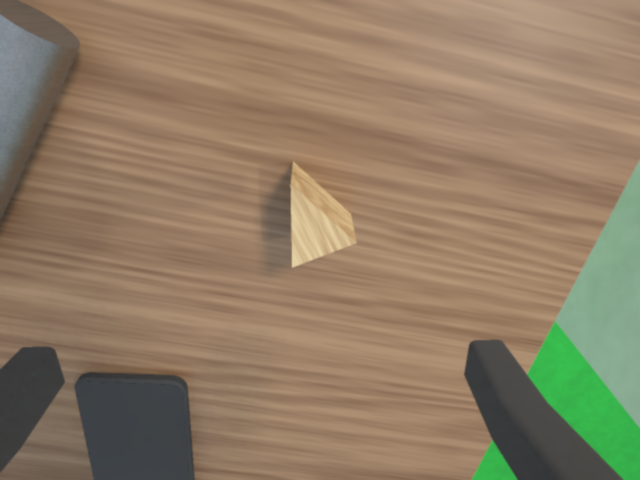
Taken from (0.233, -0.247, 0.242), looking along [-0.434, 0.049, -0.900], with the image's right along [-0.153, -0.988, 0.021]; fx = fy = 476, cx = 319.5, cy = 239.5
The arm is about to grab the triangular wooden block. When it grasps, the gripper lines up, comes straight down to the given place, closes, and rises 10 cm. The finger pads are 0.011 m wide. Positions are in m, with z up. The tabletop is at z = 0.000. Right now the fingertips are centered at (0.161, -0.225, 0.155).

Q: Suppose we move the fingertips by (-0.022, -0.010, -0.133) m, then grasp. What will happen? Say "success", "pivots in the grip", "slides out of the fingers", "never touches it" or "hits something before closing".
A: success

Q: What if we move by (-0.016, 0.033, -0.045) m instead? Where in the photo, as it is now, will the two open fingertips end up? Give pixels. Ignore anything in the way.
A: (49, 325) and (329, 320)

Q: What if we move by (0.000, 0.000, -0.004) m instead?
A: (69, 353) and (460, 347)

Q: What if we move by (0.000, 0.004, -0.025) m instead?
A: (87, 307) and (424, 302)

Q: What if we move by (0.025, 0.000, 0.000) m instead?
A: (14, 274) and (464, 269)

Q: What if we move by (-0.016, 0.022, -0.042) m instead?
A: (74, 325) and (361, 320)

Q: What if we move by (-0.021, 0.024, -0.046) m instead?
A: (79, 330) and (356, 326)
